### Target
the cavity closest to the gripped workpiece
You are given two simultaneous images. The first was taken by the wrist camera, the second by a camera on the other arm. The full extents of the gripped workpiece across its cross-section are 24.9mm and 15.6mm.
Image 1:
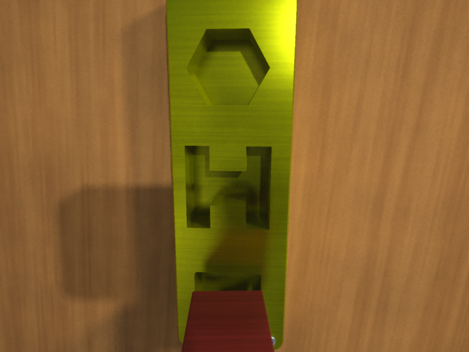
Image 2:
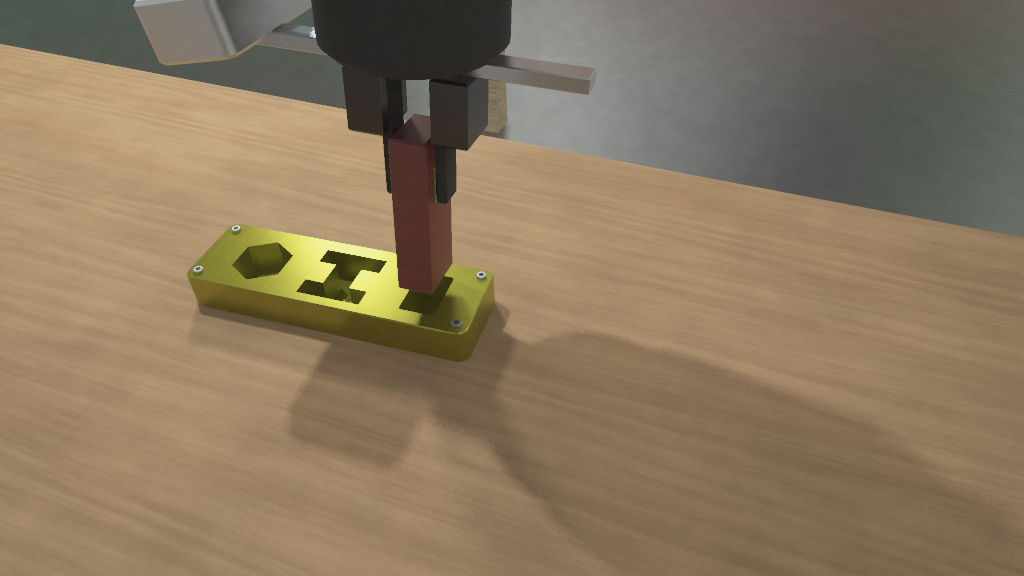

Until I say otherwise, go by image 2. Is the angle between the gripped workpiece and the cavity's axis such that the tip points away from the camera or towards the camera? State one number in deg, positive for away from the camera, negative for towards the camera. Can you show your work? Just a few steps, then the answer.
If it were straight, the gripped workpiece would be seen about 49° from end-on
It's seen about 53° from end-on
Its back end leans 53 - 49 = 4° away from the camera, so its tip points towards the camera
Answer: -4
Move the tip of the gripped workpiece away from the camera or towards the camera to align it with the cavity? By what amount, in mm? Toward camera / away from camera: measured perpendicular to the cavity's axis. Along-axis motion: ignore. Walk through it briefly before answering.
Image 2: tip at (426, 276), cavity at (426, 293)
Image 1: tip at (227, 308), cavity at (227, 292)
Let g be the gap along the axis, d the offset away from image 2's camera, and s the offset to the right in image 2
s ≈ 0.7 mm
In image 2 it looks 7.3 mm out along the axis: 0.74 g + 0.67 d = 7.3
In image 1 it looks 5.3 mm out along the axis: 0.54 g - 0.48 d + 0.69 s = 5.3
Solving: g = 9.4 mm, d = 0.5 mm
Answer: towards, 0.5 mm
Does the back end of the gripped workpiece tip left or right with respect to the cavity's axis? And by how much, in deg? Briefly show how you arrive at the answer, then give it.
Tip at (426, 276)
50 mm back along its center line: (421, 175)
If it were straight, that would be at (413, 181)
The difference has a component of 8.4 px right
At about 2.53 px/mm, that's 8.4 / 2.53 = 3.3 mm
Its back end leans asin(3.3 / 50) = 4° that way, so its tip points left
Answer: right, 4 degrees
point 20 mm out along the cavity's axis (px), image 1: (222, 328)
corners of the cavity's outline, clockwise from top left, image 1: (194, 271), (261, 274), (260, 313), (195, 310)
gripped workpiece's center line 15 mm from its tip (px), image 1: (227, 340)
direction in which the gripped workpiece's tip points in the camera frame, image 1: [-0.03, -0.22, 0.97]
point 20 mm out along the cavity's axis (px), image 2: (422, 258)
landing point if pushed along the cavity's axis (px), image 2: (428, 291)
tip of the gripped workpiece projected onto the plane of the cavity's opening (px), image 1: (229, 293)
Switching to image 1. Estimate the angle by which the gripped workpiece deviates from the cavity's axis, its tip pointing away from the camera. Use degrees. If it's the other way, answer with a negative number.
-1
